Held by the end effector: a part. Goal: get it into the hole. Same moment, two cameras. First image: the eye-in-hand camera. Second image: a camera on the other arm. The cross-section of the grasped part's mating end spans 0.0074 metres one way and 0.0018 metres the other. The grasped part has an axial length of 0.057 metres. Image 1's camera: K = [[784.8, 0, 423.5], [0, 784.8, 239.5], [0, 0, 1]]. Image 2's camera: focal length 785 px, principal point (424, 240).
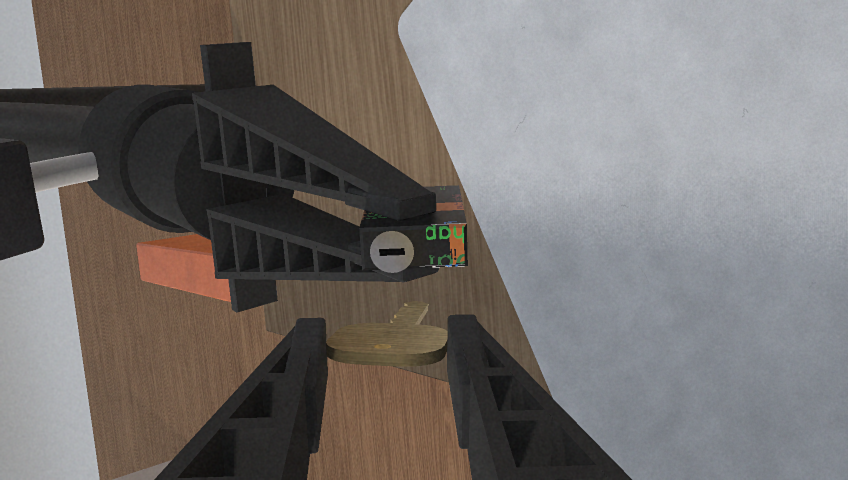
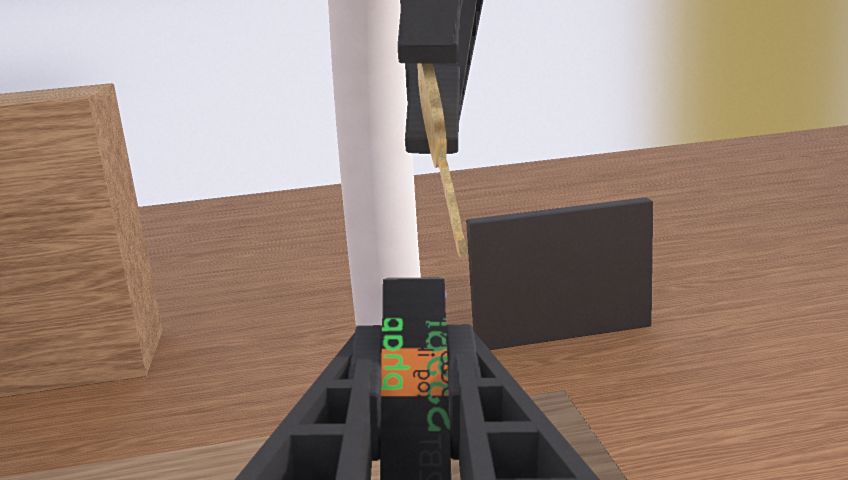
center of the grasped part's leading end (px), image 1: (417, 304)
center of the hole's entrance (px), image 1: (392, 252)
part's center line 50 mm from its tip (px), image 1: (384, 350)
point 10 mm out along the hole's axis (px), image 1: (390, 262)
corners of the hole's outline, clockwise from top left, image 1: (379, 249), (404, 248), (404, 254), (379, 256)
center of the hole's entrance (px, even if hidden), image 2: (417, 295)
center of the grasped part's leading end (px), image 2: (463, 255)
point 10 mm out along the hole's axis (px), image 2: (417, 258)
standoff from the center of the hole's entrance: 15.1 mm
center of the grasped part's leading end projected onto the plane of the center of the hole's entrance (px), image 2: (465, 309)
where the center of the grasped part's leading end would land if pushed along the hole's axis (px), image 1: (417, 286)
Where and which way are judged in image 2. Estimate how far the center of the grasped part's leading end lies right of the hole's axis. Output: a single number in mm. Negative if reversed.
+11.2
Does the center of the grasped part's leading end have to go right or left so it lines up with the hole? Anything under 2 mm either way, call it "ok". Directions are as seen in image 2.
left
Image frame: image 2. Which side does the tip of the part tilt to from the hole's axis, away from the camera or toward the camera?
away
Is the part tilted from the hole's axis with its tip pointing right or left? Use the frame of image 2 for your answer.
right
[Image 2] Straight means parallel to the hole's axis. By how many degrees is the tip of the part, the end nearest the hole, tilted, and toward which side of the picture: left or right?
9.0° to the right
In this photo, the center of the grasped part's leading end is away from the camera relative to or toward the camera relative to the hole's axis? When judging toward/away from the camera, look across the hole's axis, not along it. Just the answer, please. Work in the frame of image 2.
away
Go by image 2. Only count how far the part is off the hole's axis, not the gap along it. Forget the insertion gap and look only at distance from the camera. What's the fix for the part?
Move it toward the camera.
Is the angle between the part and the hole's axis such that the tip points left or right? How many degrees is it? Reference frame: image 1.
right, 8.9 deg
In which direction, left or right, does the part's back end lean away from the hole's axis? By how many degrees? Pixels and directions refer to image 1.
left, 8.9 deg
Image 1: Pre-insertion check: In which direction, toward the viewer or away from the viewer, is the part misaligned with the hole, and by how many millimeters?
Away from the viewer, 10.6 mm
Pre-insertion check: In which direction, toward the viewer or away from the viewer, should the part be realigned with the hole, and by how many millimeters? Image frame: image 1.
Toward the viewer, 10.6 mm
